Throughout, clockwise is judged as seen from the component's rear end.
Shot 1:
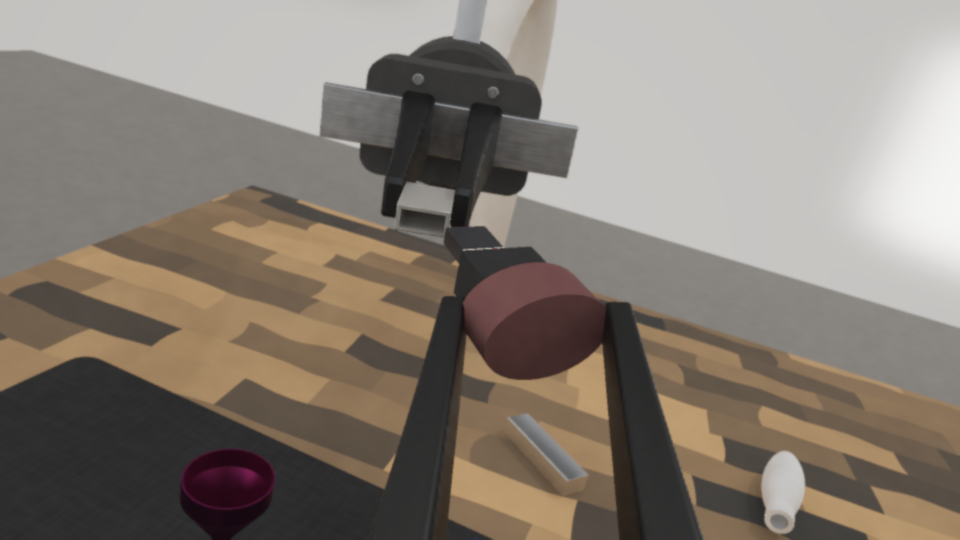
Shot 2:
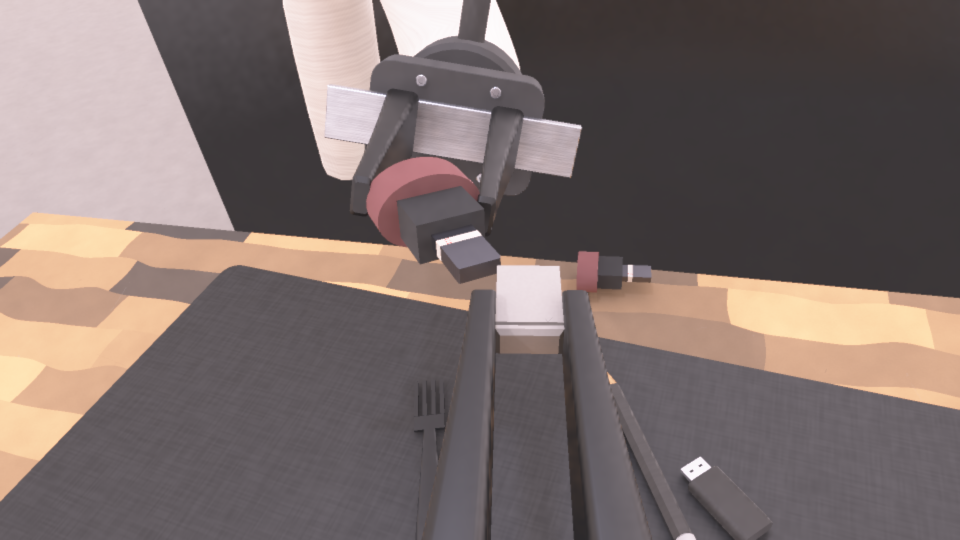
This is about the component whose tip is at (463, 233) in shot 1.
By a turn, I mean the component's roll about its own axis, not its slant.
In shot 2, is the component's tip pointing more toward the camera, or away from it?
toward
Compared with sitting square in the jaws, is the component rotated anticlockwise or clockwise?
clockwise
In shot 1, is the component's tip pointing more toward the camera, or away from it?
away
